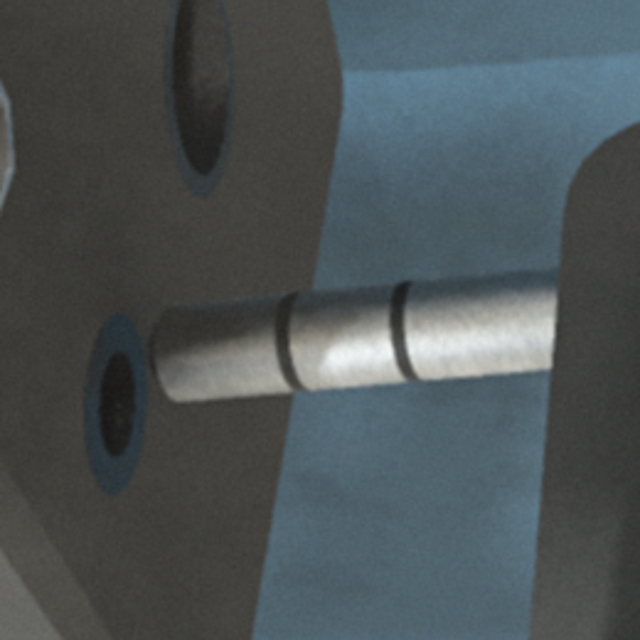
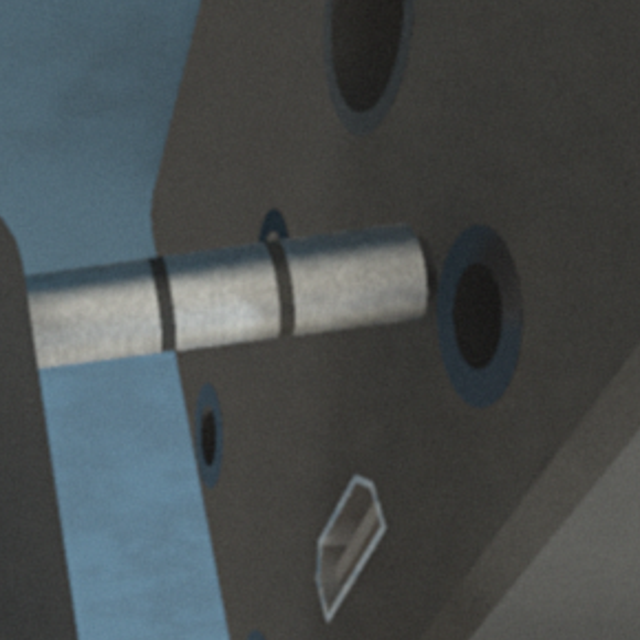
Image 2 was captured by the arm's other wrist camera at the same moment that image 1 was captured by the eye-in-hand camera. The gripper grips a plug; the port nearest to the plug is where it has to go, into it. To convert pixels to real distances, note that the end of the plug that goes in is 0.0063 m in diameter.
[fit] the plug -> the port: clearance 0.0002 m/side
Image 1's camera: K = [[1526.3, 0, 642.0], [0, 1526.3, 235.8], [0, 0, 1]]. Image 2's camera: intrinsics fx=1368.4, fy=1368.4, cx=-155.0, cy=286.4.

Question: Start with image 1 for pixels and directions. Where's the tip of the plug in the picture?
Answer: [164, 354]
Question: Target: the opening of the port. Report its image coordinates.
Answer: [117, 403]
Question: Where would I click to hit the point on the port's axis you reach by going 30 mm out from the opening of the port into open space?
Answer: [588, 403]
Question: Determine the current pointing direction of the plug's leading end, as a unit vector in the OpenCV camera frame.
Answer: [-0.98, 0.10, 0.16]
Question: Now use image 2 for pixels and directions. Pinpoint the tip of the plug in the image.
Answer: [425, 268]
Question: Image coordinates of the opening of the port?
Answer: [477, 316]
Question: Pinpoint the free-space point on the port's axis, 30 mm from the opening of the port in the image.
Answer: [2, 316]
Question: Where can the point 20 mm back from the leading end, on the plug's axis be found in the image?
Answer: [115, 310]
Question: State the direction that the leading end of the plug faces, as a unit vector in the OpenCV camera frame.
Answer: [0.98, -0.14, -0.13]
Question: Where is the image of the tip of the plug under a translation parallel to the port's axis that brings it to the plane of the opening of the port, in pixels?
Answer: [460, 268]
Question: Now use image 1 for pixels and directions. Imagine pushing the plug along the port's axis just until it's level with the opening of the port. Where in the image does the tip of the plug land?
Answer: [130, 354]
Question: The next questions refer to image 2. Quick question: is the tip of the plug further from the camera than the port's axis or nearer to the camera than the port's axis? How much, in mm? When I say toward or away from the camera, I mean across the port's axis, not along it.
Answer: Further, 2.4 mm
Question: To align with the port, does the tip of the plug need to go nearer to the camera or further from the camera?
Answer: Nearer
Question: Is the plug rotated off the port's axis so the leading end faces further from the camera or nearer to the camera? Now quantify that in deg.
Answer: Nearer, 7.6 deg
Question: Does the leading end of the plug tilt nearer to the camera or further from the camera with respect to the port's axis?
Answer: Nearer
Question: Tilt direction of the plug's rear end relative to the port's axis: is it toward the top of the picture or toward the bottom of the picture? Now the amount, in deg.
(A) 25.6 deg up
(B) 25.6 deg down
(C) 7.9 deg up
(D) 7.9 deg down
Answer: D
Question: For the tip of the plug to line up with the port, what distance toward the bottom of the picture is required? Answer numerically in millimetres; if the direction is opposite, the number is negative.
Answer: 3.0
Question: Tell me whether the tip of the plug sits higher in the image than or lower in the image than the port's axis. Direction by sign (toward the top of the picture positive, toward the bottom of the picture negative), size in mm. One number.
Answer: 3.0
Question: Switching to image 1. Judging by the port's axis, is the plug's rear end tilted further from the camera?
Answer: No
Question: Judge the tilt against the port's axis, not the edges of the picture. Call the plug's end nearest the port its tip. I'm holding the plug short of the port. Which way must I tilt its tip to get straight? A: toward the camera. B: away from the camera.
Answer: A
